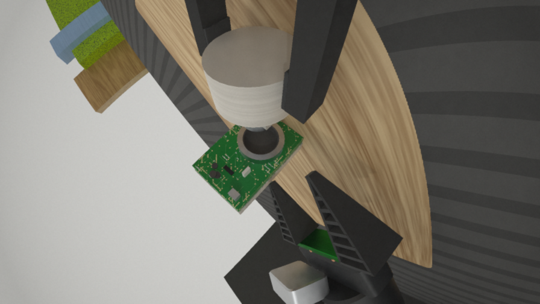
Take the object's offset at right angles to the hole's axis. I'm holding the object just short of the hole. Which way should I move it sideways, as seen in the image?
Right.
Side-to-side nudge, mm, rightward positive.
2.1 mm
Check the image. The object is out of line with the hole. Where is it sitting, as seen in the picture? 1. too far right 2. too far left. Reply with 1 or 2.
2
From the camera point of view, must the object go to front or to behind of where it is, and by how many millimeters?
To front, 5.2 mm
